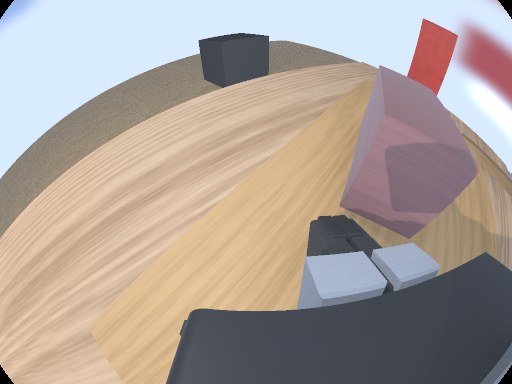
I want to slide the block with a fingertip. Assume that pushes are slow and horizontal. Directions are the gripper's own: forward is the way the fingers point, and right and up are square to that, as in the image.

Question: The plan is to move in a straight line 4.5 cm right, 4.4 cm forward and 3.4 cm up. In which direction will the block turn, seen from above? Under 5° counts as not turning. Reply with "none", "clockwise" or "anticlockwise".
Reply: clockwise
